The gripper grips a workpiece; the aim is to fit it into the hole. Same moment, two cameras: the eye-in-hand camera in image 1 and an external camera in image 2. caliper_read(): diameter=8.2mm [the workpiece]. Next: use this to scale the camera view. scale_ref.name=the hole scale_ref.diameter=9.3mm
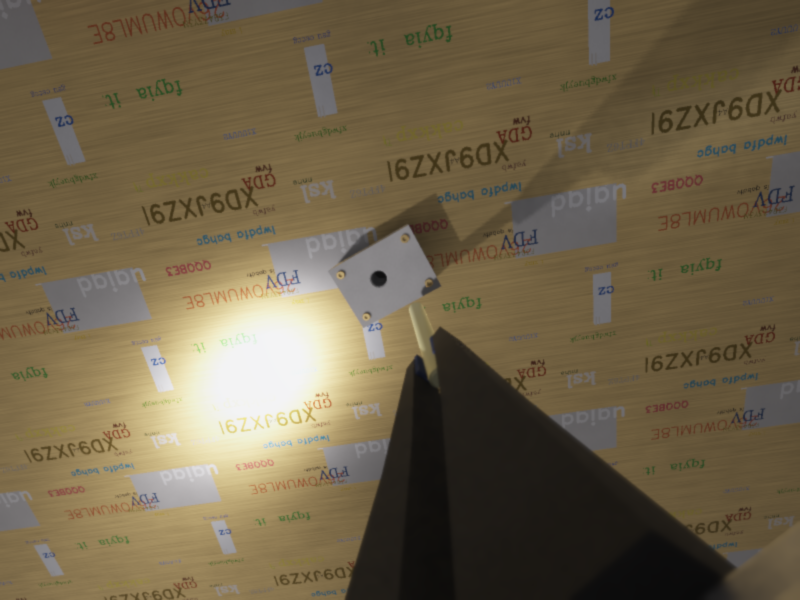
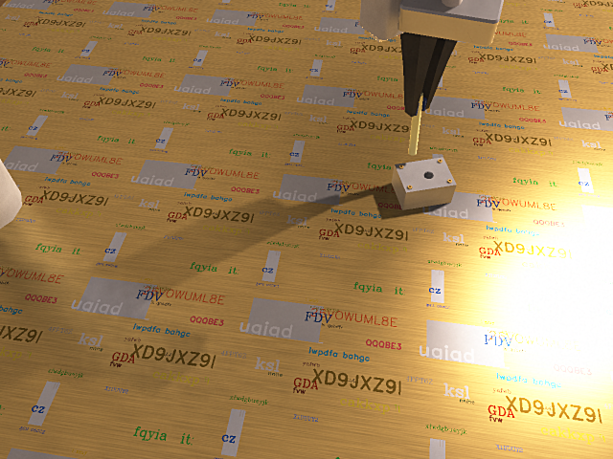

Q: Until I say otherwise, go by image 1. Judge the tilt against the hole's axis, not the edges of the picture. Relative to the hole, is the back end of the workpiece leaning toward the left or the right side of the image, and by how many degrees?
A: Toward the right side, 4 degrees
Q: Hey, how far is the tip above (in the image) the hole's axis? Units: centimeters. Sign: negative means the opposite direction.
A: -1.50
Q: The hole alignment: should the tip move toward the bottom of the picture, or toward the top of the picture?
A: Up
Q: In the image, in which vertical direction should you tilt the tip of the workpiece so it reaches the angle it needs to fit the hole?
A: Down
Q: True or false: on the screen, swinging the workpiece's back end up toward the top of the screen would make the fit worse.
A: False
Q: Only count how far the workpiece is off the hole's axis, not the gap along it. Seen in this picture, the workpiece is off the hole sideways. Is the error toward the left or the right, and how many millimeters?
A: Toward the right, 21.2 mm
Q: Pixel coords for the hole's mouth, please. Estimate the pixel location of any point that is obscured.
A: (379, 278)
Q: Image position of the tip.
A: (416, 308)
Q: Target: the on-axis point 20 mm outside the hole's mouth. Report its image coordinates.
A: (376, 286)
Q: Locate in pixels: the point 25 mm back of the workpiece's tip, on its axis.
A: (422, 325)
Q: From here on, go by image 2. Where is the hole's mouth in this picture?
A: (428, 175)
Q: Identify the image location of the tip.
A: (412, 153)
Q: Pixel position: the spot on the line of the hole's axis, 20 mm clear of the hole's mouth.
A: (431, 161)
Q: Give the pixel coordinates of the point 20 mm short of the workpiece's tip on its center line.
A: (414, 138)
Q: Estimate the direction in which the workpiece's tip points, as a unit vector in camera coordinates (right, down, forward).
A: [0.06, 0.66, 0.74]
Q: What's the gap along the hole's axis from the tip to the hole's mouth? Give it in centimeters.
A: 1.04 cm
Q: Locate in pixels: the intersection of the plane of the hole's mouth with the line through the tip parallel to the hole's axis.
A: (410, 160)
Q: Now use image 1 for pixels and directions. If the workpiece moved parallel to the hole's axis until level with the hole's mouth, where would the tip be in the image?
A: (415, 303)
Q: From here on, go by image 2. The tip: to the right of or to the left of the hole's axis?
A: Left
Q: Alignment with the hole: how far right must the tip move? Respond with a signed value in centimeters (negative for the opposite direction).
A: 2.07
